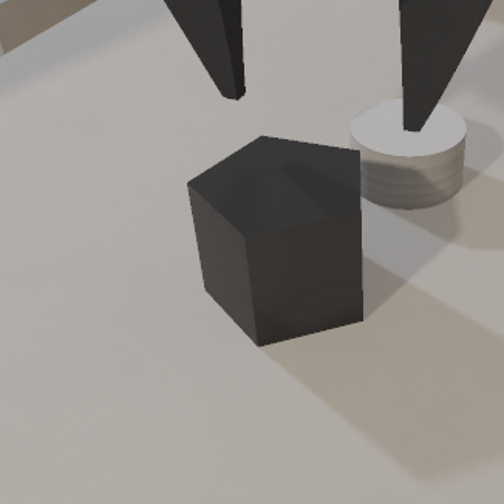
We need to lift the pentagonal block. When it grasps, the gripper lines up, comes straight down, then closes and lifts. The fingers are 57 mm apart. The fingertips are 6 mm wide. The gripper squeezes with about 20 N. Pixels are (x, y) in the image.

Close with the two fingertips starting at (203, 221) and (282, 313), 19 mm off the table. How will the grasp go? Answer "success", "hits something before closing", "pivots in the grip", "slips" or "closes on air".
success
